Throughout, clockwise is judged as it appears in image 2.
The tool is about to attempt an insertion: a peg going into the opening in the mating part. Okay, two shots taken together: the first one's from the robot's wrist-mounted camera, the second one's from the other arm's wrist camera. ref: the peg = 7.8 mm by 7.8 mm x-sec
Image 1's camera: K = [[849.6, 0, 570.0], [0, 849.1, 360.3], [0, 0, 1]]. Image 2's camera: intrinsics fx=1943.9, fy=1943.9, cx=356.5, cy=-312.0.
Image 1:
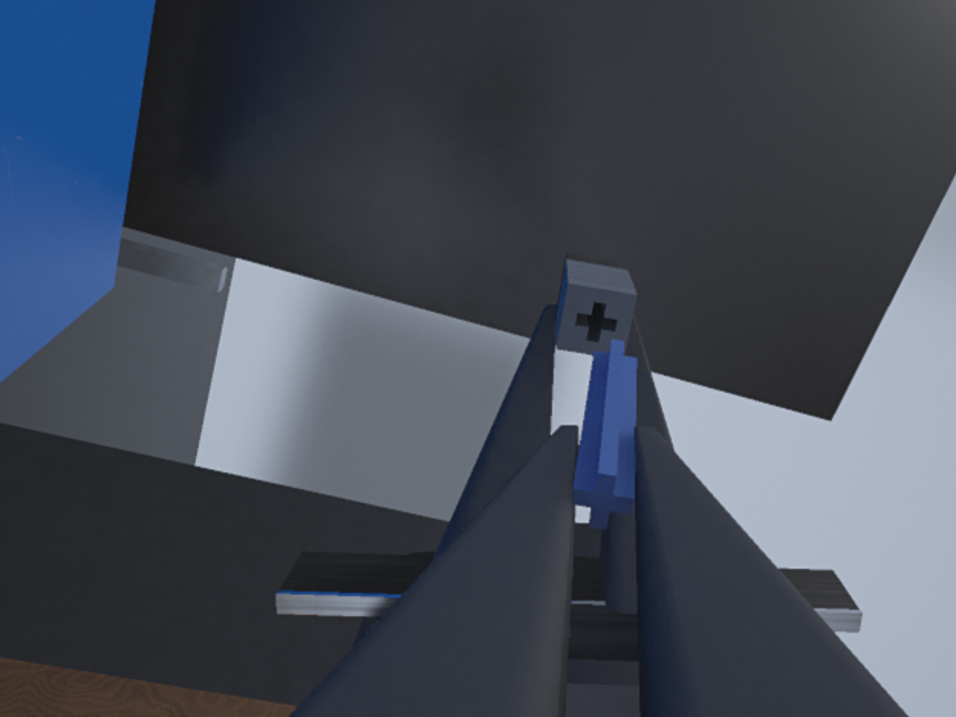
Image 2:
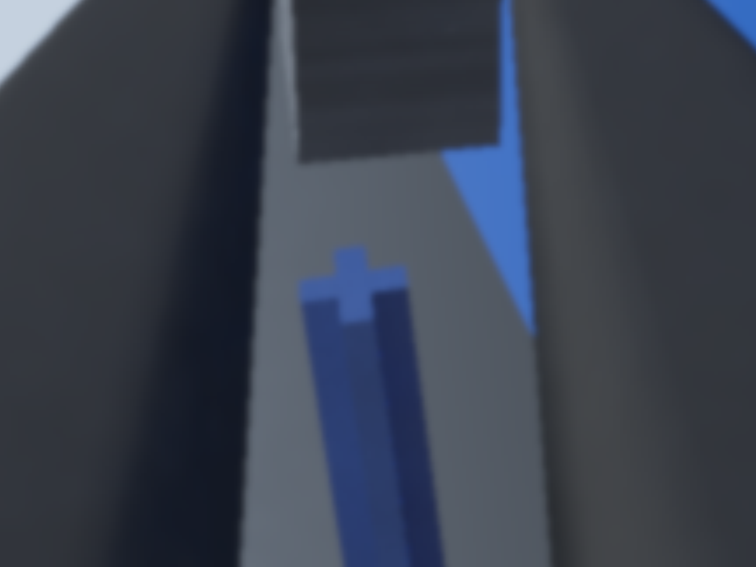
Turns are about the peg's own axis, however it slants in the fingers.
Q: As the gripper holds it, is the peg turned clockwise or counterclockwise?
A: Counterclockwise
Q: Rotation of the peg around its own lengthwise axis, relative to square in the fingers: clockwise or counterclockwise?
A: Counterclockwise
